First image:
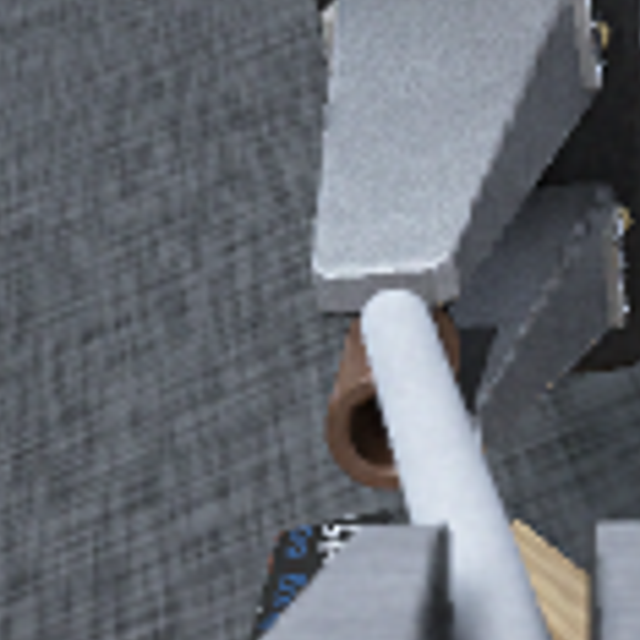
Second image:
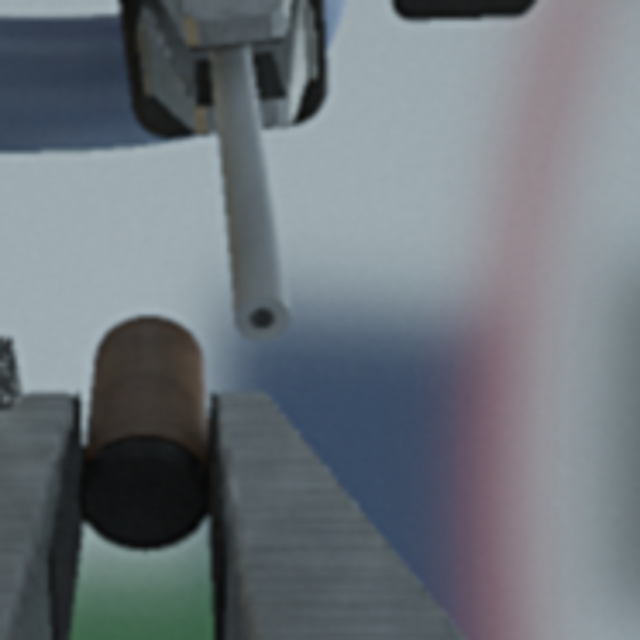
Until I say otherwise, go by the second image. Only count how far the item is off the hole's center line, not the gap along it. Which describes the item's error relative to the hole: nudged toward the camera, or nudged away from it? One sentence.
It's nudged toward the camera.
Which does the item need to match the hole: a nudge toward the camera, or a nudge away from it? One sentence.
It needs a nudge away from the camera.
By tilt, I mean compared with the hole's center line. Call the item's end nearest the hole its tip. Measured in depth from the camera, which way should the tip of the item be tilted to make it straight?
Toward the camera
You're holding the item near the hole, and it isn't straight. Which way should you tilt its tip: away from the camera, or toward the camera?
toward
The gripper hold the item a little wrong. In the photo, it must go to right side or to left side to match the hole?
Left side
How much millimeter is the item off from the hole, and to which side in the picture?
15.3 mm to the right
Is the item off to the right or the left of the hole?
It's off to the right.
